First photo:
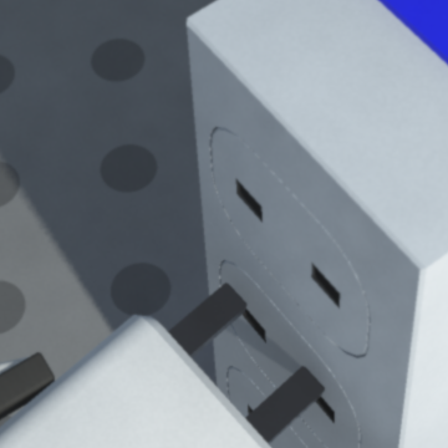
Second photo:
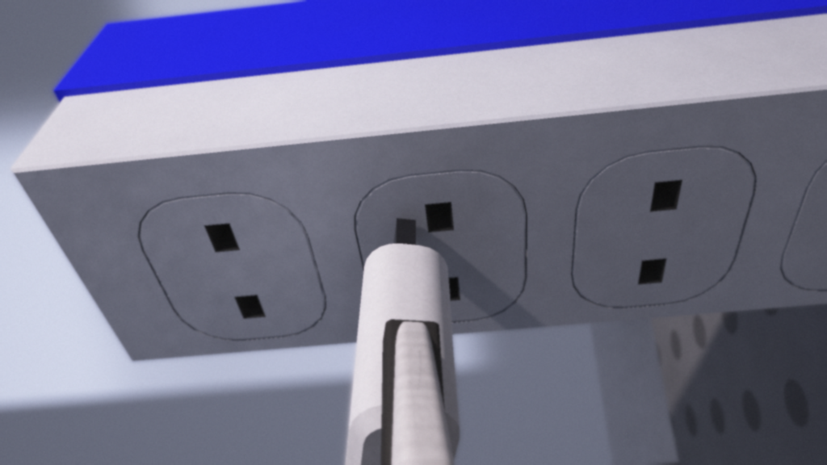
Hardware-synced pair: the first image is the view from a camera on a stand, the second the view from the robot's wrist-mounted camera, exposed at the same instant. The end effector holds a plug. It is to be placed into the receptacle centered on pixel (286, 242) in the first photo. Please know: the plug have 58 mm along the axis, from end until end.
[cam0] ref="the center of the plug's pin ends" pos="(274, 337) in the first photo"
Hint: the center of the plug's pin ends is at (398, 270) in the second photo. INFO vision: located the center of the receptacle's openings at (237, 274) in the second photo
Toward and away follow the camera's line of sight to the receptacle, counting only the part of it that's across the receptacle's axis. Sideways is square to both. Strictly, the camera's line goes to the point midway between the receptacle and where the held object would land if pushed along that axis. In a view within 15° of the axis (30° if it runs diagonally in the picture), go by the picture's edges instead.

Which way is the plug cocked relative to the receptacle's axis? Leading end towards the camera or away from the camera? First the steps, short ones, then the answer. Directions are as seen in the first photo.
Leading end at (274, 337)
30 mm back along its center line: (161, 438)
If it were straight, that would be at (149, 424)
The difference has a component of 1.4 px towards the camera
At about 1.01 px/mm, that's 1.4 / 1.01 = 1.4 mm
Its rear end leans asin(1.4 / 30) = 3° that way, so its leading end points away from the camera
Answer: Away

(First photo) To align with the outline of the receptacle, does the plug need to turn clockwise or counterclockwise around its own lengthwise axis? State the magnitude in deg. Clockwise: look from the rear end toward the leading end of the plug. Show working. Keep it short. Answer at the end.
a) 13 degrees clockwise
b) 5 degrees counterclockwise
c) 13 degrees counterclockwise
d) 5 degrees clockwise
Across its leading end, its midline runs from (226, 284) to (324, 391)
Matched to the receptacle, that would run from (225, 291) to (326, 385)
So it's rolled about 13° clockwise
Answer: c

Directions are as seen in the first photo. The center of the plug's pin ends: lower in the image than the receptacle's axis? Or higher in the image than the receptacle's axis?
Lower

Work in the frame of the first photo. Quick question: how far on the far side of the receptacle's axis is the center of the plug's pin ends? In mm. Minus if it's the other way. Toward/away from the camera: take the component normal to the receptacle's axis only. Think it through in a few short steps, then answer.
The first photo: leading end at (274, 337), receptacle at (286, 242)
The second photo: leading end at (398, 270), receptacle at (237, 274)
Let g be the gap along the axis, d the offset away from the first photo's camera, and s the offset downward in the first photo
s ≈ 13.1 mm
In the first photo it looks 12.2 mm out along the axis: 0.95 g + 0.31 d - 0.01 s = 12.2
In the second photo it looks 33.5 mm across the axis (right is positive): 1.0 d - 0.04 s = 33.5
Solving: g = 1.9 mm, d = 34.0 mm
Answer: +34.0

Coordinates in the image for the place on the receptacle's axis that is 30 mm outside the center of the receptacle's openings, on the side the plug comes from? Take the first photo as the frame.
(148, 335)

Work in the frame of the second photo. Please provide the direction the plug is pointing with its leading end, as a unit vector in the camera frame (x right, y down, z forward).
[0.00, -0.57, 0.82]

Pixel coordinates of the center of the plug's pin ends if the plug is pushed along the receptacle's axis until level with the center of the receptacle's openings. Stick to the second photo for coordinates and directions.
(398, 265)

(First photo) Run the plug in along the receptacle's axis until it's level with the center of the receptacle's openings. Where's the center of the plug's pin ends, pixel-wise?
(281, 332)

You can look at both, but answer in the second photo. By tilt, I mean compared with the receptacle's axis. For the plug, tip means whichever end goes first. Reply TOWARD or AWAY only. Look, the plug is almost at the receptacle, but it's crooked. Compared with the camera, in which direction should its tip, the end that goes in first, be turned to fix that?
TOWARD
